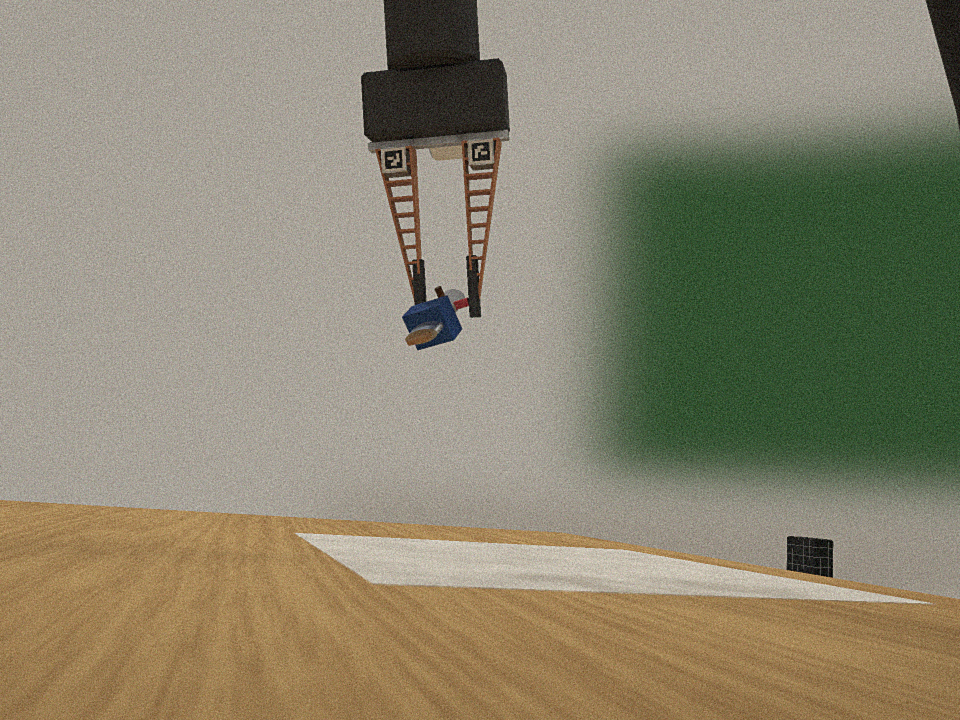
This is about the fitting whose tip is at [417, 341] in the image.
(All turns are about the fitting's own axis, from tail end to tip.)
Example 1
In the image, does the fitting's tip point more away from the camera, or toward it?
toward
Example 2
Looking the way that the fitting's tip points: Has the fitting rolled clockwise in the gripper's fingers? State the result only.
yes
